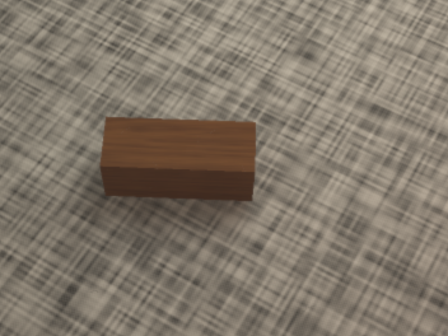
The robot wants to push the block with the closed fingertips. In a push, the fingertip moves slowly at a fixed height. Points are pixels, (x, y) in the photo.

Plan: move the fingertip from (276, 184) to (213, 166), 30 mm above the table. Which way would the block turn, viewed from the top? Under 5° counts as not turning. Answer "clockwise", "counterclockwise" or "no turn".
no turn
